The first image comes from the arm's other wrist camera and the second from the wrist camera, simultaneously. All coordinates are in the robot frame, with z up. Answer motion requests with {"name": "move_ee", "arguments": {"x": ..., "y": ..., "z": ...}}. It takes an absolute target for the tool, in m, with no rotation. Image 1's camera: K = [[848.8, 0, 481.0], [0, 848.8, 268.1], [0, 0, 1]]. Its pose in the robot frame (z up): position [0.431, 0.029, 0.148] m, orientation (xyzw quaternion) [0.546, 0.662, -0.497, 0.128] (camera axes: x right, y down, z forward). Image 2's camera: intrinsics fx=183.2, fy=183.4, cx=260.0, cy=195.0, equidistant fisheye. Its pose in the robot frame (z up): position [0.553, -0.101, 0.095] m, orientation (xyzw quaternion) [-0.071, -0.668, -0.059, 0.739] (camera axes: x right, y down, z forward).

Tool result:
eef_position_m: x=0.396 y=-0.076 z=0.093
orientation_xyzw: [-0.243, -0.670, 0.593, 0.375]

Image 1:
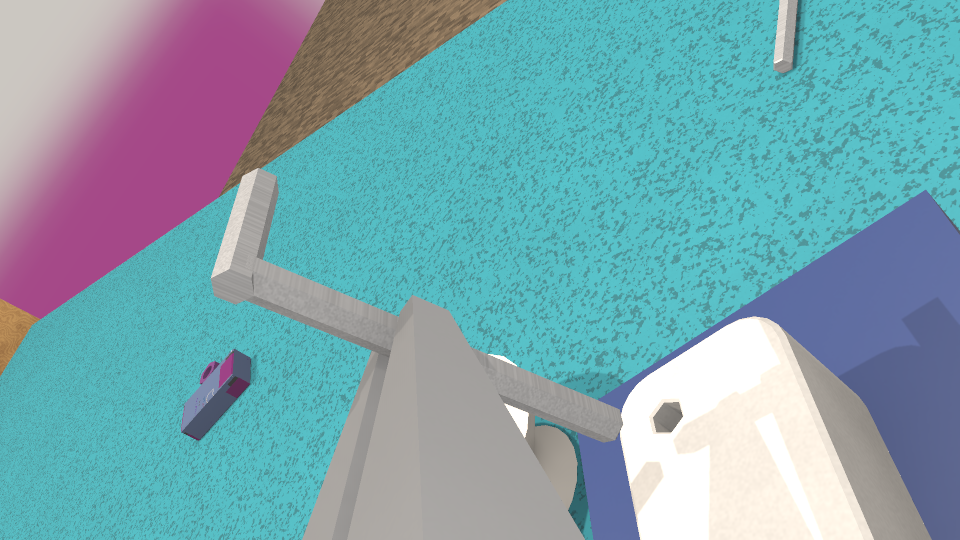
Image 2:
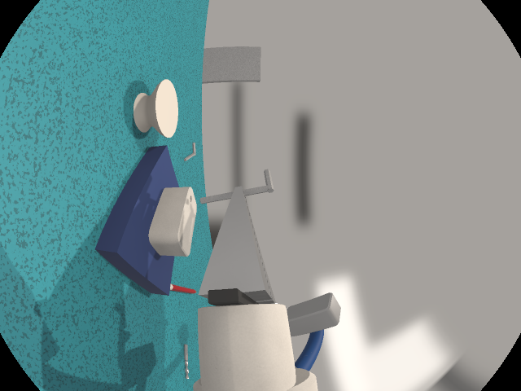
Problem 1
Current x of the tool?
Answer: 0.396 m

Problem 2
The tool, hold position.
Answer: {"name": "move_ee", "arguments": {"x": 0.396, "y": -0.076, "z": 0.093}}
